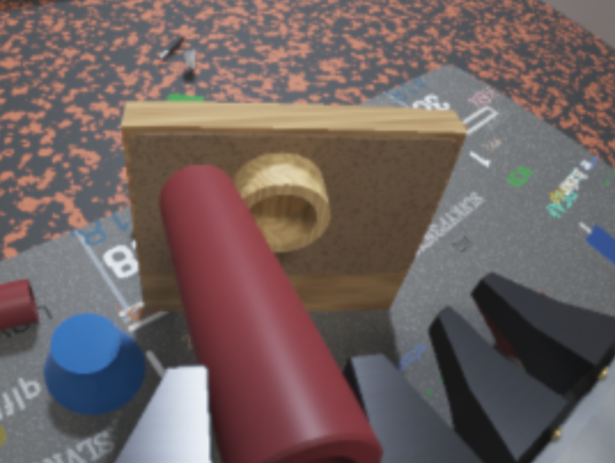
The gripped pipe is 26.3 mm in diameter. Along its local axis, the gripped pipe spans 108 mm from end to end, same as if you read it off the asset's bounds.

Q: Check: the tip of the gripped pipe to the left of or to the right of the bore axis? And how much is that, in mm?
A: 29.9 mm left

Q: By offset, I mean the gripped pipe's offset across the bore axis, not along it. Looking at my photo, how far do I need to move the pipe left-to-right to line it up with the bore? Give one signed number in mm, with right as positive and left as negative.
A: +29.9 mm

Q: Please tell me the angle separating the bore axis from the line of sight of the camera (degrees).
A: 48

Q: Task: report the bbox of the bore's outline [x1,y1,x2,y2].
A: [244, 194, 317, 244]

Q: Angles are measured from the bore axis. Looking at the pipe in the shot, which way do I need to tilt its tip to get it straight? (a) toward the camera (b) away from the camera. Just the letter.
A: a

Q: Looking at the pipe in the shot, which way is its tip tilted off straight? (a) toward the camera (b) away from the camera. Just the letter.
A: b

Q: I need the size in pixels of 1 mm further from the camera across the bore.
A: 1.6

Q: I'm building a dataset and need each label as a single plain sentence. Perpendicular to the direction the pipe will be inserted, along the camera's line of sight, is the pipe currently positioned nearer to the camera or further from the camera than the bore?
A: It is positioned nearer to the camera.

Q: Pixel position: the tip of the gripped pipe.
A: [198, 201]

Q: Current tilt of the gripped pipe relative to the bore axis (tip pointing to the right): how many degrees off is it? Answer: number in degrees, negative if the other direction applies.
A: -13

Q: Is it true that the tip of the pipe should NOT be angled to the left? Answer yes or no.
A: yes

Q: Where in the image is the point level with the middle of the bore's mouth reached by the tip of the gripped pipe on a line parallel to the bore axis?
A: [199, 157]

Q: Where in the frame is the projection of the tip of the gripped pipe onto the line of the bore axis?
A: [286, 264]

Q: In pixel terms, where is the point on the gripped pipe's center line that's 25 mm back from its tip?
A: [213, 238]

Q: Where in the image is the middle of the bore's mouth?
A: [280, 220]
